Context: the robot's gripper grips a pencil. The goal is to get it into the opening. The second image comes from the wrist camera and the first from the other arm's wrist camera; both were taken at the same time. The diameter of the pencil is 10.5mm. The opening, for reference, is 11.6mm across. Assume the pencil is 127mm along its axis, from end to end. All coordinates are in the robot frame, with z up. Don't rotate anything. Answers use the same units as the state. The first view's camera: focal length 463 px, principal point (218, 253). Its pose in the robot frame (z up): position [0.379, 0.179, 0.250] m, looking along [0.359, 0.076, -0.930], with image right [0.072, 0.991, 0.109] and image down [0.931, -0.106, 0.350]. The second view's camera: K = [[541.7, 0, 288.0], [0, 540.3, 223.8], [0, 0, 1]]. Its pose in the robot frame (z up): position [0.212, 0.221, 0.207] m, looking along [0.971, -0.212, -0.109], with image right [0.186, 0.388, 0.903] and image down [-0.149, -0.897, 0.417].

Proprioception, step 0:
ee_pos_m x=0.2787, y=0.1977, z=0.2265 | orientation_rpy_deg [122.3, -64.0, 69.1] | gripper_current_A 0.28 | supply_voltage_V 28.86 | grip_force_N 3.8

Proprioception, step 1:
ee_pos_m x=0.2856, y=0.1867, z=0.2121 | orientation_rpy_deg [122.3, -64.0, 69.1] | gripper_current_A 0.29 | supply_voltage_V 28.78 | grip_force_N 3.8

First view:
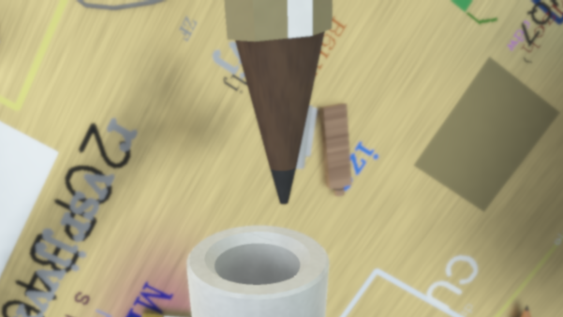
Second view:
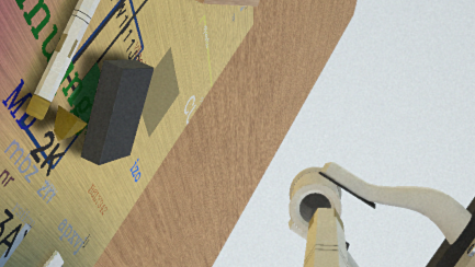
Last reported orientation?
[122.3, -64.0, 69.1]

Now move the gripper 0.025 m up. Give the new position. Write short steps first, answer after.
Now at x=0.2856, y=0.1867, z=0.2121
Move by x=0.0000, y=0.0000, z=0.0250
x: 0.2856 + 0.0000 = 0.2856
y: 0.1867 + 0.0000 = 0.1867
z: 0.2121 + 0.0250 = 0.2371
Answer: x=0.2856, y=0.1867, z=0.2371

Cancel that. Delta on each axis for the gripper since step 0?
x=0.0069, y=-0.0110, z=-0.0144

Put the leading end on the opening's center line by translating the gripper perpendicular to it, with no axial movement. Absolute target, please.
x=0.2852, y=0.1838, z=0.2093
